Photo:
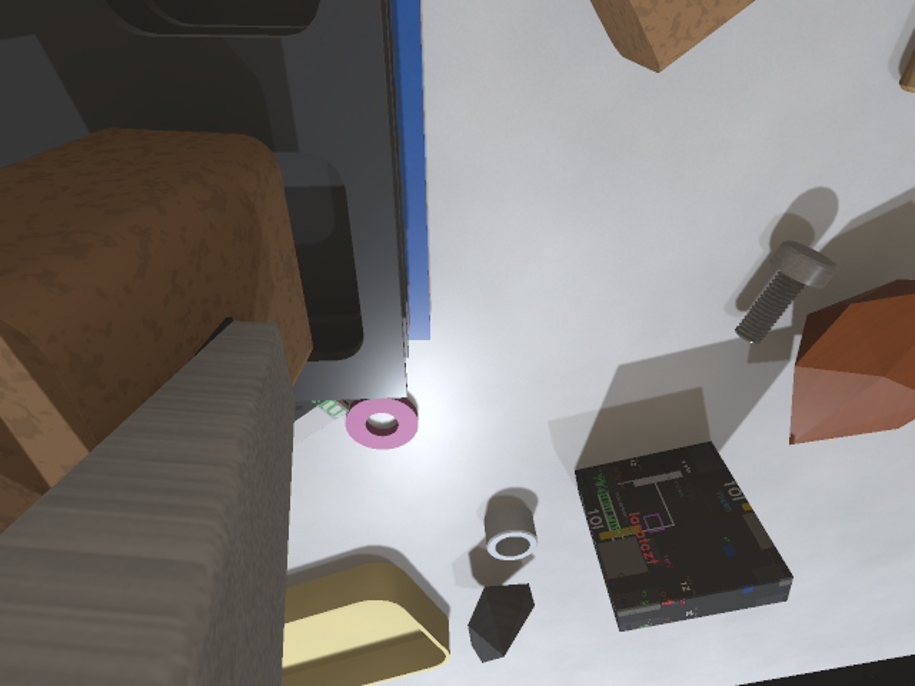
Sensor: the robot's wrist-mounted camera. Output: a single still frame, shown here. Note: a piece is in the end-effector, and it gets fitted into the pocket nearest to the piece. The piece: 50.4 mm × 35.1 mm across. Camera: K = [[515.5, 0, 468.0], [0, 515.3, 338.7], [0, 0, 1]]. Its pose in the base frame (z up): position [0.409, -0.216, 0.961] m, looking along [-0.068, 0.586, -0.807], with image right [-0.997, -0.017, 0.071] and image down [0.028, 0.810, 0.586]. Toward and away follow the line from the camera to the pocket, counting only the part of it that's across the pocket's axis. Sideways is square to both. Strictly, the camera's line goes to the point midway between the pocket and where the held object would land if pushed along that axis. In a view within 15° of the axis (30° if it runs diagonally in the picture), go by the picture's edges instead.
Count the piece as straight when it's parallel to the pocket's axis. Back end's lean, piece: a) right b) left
b
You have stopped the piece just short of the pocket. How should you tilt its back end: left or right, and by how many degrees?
Right, 7°
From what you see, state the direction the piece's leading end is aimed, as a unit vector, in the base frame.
[-0.14, 0.01, -0.99]
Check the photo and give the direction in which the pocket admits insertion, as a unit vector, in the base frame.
[0.00, 0.00, -1.00]
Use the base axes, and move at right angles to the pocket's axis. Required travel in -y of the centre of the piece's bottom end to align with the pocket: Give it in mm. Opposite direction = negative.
-9.9
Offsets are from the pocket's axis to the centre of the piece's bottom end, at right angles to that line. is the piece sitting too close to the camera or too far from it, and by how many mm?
too close to the camera, 4.2 mm
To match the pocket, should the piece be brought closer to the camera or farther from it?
Farther
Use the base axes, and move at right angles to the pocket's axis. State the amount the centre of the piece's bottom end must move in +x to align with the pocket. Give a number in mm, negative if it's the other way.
-6.2
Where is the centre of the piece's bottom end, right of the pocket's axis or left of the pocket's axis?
left
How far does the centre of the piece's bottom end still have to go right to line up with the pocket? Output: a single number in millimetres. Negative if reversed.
+10.9
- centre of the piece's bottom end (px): [213, 260]
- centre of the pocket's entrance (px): [270, 270]
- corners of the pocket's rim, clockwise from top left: [142, 152], [340, 151], [366, 359], [215, 364]
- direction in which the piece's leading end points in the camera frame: [0.07, -0.58, 0.81]
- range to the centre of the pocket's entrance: 13.2 cm
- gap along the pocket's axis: 13.6 mm
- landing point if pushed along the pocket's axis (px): [233, 232]
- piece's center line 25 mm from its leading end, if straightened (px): [163, 330]
